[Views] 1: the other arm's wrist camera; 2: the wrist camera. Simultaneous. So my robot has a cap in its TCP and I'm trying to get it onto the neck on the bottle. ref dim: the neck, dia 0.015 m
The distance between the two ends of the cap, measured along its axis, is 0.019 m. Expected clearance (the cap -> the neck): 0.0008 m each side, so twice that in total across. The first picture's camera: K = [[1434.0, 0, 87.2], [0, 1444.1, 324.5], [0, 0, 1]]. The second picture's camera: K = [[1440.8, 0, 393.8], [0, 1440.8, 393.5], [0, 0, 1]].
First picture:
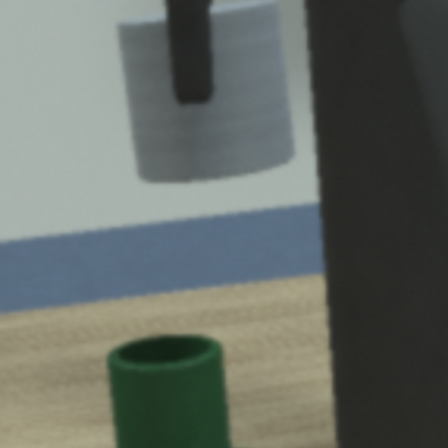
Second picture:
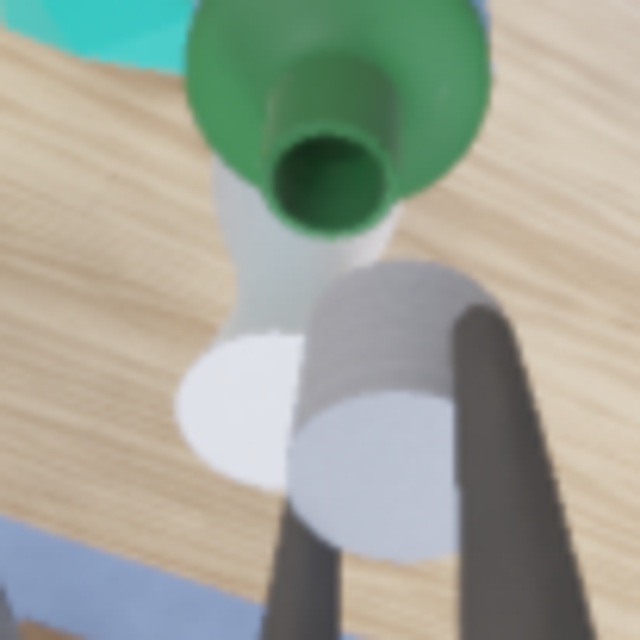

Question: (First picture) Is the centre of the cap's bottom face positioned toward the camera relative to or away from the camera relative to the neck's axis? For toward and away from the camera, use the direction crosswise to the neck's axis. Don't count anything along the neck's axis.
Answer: Away
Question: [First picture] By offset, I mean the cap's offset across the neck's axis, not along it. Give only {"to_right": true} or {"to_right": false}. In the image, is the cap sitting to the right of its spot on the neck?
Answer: {"to_right": true}
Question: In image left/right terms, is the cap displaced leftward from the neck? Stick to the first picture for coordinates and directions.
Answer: No
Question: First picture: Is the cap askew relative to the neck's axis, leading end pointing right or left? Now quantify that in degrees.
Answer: 2.3° right
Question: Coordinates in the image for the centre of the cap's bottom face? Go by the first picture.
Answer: [216, 166]
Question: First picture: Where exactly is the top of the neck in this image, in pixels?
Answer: [164, 349]
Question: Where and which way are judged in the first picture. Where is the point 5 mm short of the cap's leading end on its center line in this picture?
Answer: [211, 126]
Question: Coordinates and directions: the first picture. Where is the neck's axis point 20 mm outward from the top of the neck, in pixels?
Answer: [149, 194]
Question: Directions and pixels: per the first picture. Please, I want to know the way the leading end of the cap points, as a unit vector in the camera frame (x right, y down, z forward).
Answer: [0.15, 0.96, 0.25]
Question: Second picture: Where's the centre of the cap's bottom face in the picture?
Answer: [408, 342]
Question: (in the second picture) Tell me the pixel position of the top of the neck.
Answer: [328, 184]
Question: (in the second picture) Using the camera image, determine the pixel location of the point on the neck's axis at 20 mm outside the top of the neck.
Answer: [318, 303]
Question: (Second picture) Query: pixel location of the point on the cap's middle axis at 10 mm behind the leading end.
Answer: [404, 411]
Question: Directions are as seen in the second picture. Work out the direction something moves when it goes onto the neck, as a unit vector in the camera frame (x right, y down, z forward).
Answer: [0.01, -0.67, 0.74]
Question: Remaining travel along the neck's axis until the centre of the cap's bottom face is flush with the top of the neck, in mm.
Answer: 22.1 mm
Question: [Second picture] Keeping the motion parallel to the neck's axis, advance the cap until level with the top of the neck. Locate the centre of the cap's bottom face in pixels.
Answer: [409, 208]
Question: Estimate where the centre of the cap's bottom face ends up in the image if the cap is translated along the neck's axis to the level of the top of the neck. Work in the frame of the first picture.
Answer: [230, 338]
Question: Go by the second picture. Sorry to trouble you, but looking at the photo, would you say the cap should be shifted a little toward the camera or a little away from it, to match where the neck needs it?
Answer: toward
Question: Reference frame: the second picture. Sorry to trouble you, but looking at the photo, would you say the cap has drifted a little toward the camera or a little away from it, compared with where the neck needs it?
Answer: away
